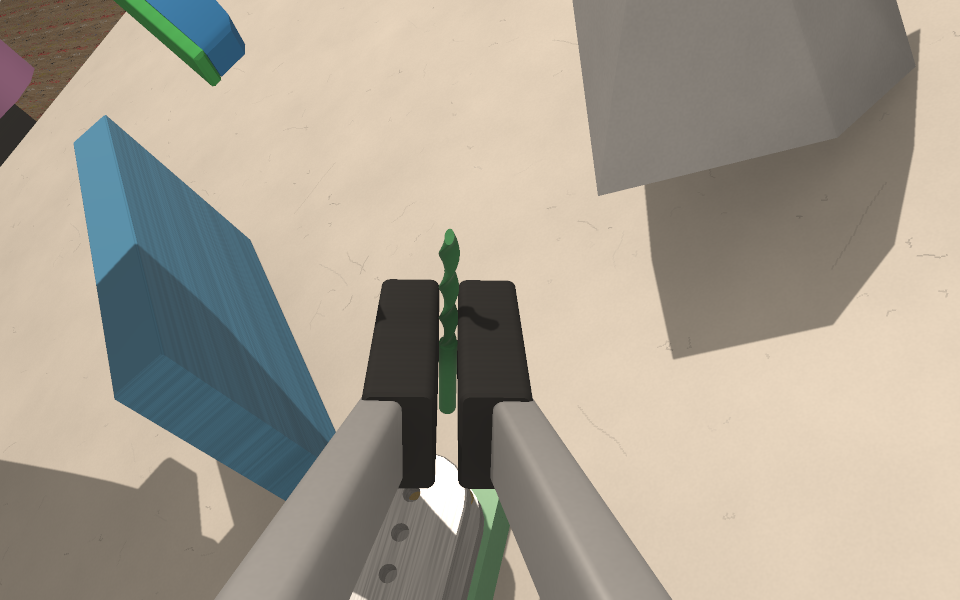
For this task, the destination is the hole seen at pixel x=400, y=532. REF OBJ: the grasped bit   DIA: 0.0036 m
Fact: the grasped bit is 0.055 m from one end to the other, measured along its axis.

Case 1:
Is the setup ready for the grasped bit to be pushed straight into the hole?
Not yet. Swing the grasped bit's tail end 15 degrees to the left and 3 degrees toward the bottom of the picture, pivoting on its leading end. Shift the grasped bit 16.8 mm to the left and 18.1 mm toward the bottom of the picture. Then push it straight in.
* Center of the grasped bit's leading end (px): [447, 407]
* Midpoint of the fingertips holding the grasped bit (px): [448, 319]
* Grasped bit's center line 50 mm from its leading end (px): [449, 256]
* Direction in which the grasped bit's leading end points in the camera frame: [-0.04, 0.61, 0.79]
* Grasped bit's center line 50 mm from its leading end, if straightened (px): [371, 274]
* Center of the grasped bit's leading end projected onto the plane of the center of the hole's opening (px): [472, 451]
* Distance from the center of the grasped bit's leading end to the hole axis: 24.7 mm
